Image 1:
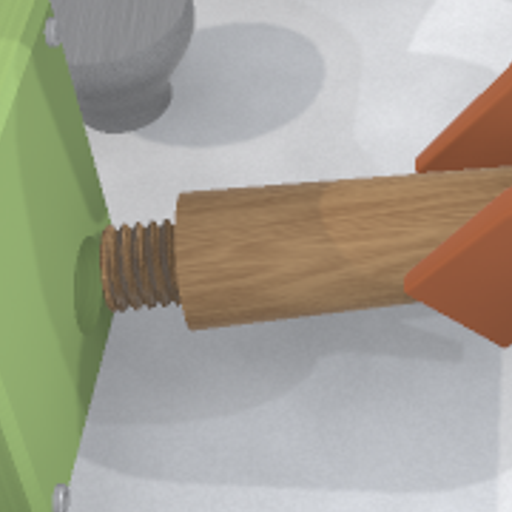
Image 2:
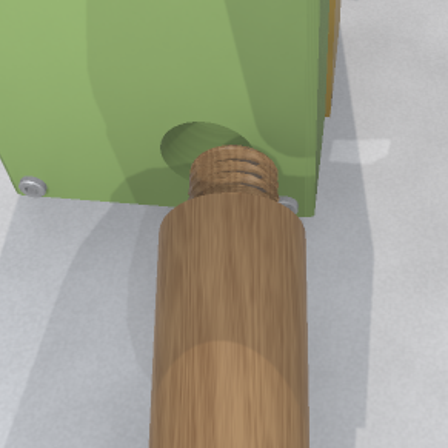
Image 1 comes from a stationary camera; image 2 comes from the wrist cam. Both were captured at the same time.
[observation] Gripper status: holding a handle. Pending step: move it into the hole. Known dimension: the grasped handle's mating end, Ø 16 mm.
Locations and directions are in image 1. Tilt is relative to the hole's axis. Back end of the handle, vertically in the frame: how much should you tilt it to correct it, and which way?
5°, down
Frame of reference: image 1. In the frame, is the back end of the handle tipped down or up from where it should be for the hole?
up
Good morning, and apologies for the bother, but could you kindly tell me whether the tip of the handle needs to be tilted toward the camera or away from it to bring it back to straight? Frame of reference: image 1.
Away
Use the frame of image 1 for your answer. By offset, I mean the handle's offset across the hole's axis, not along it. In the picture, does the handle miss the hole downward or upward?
It misses upward in the picture.
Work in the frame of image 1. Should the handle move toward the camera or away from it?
toward
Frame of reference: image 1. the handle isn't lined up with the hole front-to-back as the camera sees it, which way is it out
back, away from the camera
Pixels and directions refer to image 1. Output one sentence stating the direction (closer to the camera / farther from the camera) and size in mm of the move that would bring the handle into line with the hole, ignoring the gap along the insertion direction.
Move it 4.0 mm closer to the camera.
